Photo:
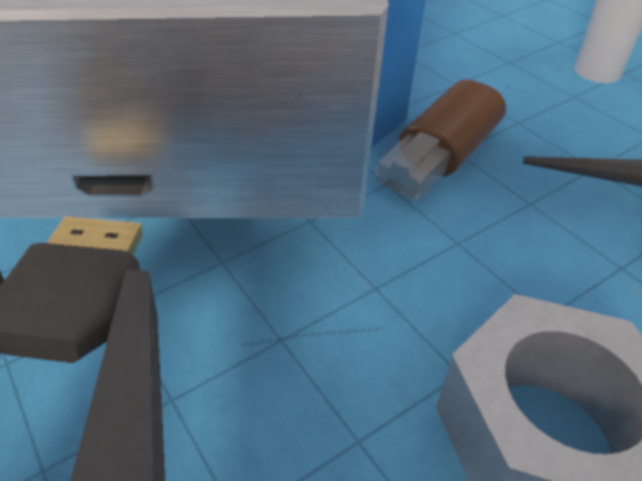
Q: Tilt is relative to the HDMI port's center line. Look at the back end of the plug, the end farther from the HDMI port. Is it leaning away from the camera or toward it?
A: Toward it

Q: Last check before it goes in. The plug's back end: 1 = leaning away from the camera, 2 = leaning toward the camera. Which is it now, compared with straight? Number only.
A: 2

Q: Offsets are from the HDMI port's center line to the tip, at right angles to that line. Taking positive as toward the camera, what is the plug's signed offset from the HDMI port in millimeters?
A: -1.3 mm

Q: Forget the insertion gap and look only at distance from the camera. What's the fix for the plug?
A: Move it toward the camera.

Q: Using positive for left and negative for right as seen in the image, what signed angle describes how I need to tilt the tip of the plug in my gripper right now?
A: 10°

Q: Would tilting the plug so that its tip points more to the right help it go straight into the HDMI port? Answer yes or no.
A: no

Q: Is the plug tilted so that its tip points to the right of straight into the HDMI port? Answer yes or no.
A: yes

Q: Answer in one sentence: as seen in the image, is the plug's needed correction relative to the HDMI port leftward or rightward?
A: Its needed correction is leftward.

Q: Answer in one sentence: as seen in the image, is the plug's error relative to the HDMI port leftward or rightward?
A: Its error is rightward.

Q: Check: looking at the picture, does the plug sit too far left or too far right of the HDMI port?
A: Too far right
